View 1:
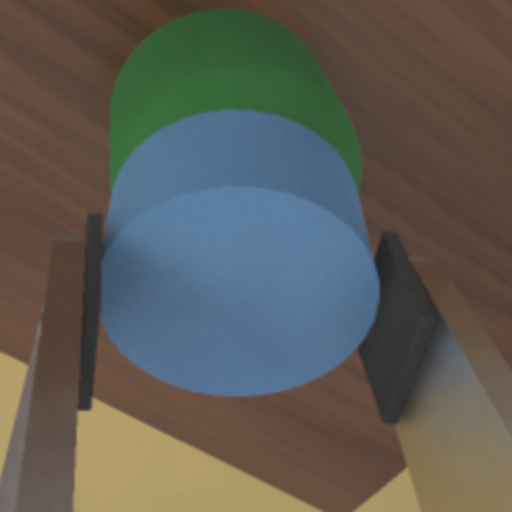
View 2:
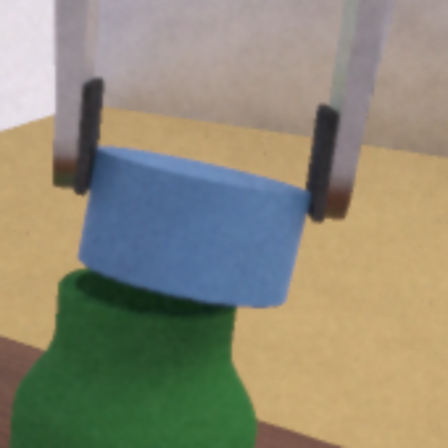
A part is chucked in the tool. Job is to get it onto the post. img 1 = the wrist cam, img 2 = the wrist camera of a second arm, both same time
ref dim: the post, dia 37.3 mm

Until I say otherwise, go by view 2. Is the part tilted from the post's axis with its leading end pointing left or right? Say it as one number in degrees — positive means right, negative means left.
-5
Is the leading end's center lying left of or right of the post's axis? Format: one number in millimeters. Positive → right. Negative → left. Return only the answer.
6.5
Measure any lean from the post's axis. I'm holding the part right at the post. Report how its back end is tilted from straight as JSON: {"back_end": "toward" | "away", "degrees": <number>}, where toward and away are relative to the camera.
{"back_end": "away", "degrees": 6}
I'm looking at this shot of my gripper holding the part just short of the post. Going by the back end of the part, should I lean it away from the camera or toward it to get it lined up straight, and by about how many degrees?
Toward the camera, 6°
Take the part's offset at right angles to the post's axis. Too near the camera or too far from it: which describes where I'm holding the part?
Too near the camera.
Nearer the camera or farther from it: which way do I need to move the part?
Farther from it.
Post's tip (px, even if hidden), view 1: x=255, y=253
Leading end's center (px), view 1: x=232, y=216
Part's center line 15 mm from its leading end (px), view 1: x=234, y=274
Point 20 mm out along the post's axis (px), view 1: x=273, y=322
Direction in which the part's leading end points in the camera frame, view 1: [0.07, -0.58, 0.81]
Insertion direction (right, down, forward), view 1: [-0.04, -0.51, 0.86]
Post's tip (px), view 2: x=148, y=288
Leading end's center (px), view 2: x=181, y=278
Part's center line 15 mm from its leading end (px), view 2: x=198, y=202
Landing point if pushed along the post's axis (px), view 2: x=178, y=307
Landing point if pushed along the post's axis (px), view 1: x=228, y=198
